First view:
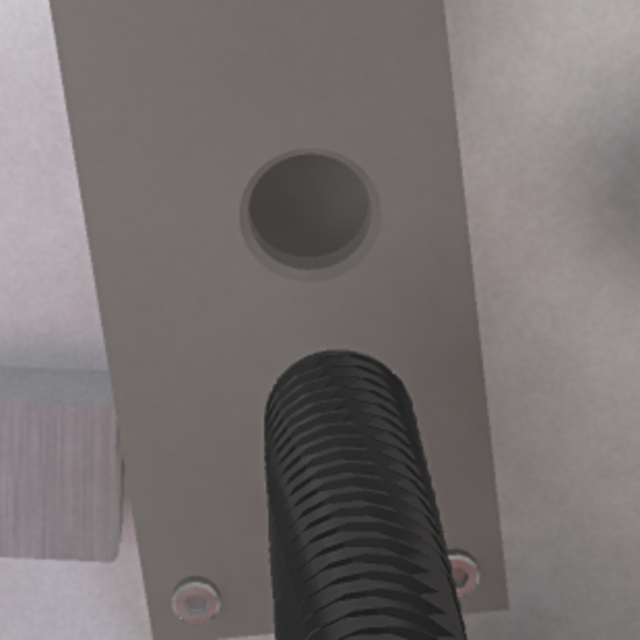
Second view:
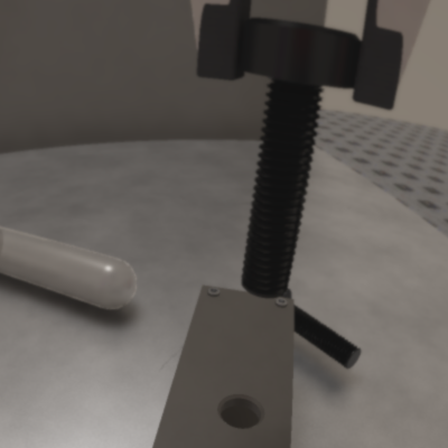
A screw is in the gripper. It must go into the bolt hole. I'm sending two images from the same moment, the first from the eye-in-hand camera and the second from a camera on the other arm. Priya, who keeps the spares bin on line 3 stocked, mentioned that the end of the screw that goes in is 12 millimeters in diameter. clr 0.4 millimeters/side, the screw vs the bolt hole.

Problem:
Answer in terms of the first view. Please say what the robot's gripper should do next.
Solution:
It's lined up and straight, so push it straight in.
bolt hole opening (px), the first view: (310, 215)
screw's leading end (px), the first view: (337, 415)
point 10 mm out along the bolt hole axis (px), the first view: (314, 251)
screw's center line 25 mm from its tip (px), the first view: (363, 593)
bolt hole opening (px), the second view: (241, 410)
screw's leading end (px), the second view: (264, 286)
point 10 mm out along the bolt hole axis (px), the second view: (245, 387)
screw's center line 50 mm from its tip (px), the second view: (296, 80)
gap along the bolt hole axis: 44.9 mm
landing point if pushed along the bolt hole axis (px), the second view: (241, 410)
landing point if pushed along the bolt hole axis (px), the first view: (310, 215)
